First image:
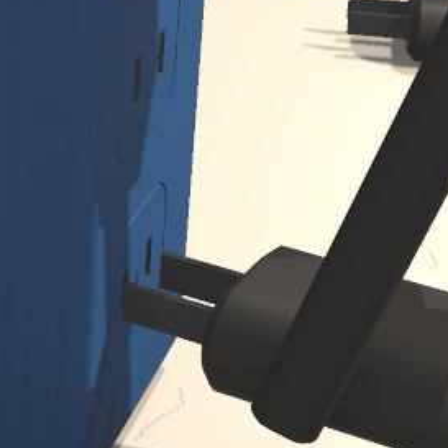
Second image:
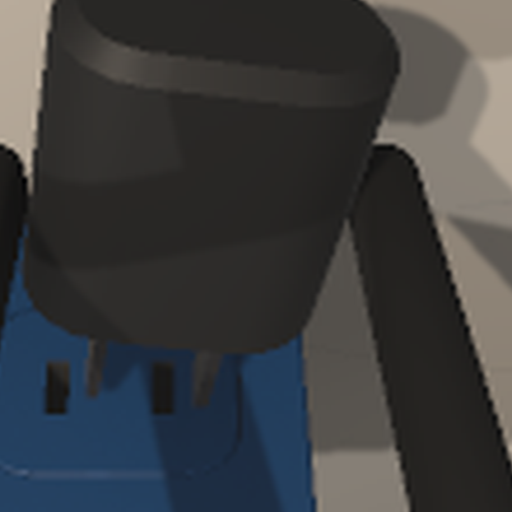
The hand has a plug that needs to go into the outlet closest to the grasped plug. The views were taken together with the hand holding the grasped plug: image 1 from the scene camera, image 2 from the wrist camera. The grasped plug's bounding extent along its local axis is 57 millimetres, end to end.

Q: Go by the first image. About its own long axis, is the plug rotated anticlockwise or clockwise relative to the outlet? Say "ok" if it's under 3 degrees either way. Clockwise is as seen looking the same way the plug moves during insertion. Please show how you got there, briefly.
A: Across its tip, its midline runs from (142, 301) to (144, 267)
Matched to the outlet, that would run from (142, 301) to (144, 267)
So it's rolled about 0°
Answer: ok
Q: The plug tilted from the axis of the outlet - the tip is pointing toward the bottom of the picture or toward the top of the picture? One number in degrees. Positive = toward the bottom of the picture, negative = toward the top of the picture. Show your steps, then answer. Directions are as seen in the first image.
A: Tip at (143, 284)
30 mm back along its center line: (316, 336)
If it were straight, that would be at (325, 321)
The difference has a component of 16.5 px toward the bottom of the picture
At about 6.45 px/mm, that's 16.5 / 6.45 = 2.6 mm
Its tail end leans asin(2.6 / 30) = 5° that way, so its tip points toward the top of the picture
Answer: -5
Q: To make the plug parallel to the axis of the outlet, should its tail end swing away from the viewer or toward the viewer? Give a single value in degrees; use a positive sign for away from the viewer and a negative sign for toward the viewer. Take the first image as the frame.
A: 9
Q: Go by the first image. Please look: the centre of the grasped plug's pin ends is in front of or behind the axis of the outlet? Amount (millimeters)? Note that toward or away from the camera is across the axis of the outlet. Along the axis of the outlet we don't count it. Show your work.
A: The first image: tip at (143, 284), outlet at (137, 274)
The second image: tip at (146, 382), outlet at (110, 387)
Let g be the gap along the axis, d the offset away from the first image's camera, and s the offset downward in the first image
s ≈ 1.4 mm
In the first image it looks 1.3 mm out along the axis: 0.97 g + 0.24 d = 1.3
In the second image it looks 4.3 mm across the axis (right is positive): -0.8 d + 0.6 s = 4.3
Solving: g = 2.4 mm, d = -4.3 mm
Answer: In front, 4.3 mm
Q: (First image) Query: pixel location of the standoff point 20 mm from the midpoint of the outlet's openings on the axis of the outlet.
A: (255, 298)
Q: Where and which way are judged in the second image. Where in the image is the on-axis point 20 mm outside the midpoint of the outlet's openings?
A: (98, 282)
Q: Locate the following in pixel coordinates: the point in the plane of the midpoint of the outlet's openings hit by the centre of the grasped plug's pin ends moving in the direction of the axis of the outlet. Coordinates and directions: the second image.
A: (147, 393)
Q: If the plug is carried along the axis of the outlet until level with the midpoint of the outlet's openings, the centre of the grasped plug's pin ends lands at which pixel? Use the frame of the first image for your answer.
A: (129, 281)
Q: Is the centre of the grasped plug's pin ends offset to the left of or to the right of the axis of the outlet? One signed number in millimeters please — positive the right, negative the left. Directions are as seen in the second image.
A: 4.3
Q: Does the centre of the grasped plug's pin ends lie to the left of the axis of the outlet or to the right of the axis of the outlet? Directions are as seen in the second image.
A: Right
